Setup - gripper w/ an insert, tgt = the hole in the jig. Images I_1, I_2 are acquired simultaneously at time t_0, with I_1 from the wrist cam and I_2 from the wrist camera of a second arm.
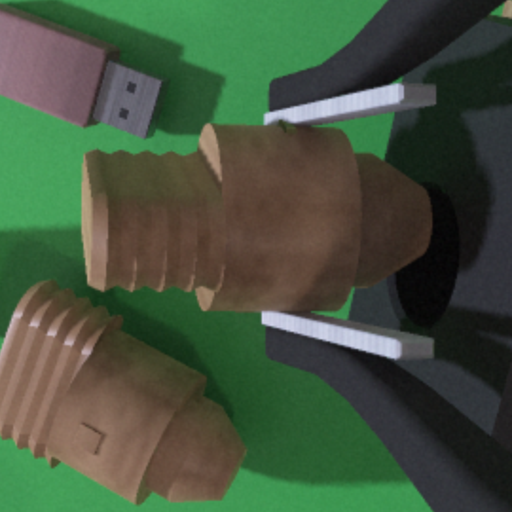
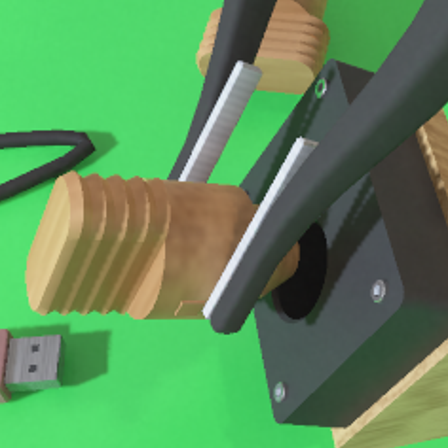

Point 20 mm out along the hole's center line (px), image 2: (211, 253)
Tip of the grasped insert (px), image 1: (418, 221)
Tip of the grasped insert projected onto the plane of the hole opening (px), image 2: (290, 254)
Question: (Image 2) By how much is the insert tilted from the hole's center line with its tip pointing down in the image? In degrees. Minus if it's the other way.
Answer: -8
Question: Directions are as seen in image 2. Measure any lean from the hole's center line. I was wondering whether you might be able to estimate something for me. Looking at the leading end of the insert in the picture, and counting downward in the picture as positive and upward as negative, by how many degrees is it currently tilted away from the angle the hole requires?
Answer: -8°
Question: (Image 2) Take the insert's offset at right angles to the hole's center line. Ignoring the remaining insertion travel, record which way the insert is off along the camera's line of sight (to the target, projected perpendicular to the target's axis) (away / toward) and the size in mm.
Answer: Away, 4.5 mm
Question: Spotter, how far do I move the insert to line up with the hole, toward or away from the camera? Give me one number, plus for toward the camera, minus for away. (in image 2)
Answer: +4.5 mm
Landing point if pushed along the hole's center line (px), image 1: (423, 221)
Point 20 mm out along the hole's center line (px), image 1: (296, 244)
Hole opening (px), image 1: (420, 256)
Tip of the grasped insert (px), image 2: (286, 253)
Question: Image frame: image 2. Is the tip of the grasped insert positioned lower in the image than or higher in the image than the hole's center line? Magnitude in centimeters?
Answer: Higher, 0.28 cm
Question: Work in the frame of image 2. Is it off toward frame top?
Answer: Yes
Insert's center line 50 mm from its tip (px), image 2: (47, 246)
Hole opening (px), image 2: (297, 269)
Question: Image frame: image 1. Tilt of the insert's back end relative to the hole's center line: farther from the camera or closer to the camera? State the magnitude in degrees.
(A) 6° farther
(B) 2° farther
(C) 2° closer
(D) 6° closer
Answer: A
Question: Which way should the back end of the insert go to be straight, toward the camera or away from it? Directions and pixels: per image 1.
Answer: Toward the camera, by 6°.
